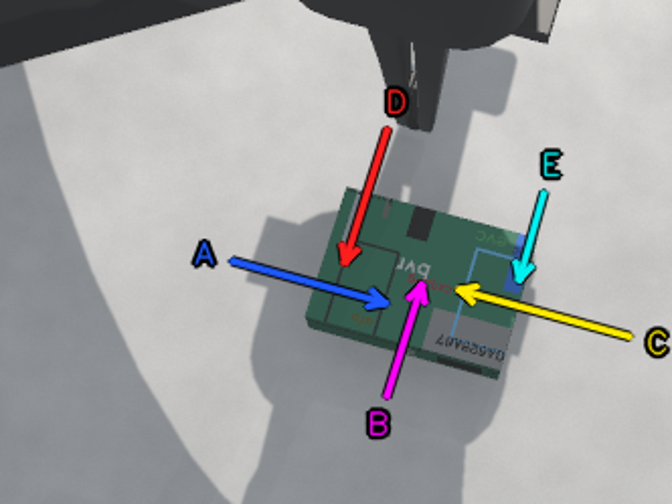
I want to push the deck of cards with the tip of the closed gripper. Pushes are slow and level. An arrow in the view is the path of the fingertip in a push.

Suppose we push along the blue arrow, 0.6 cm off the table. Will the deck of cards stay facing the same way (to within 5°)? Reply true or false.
false
